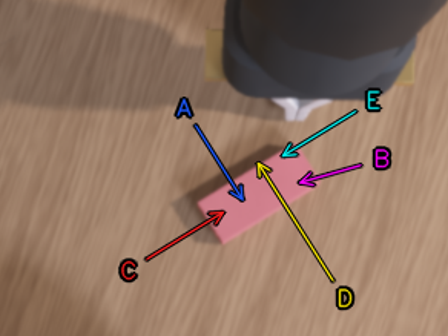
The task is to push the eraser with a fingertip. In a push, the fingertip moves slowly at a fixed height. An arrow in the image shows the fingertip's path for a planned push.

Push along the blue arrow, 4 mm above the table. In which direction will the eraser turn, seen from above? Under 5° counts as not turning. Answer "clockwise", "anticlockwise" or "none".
anticlockwise
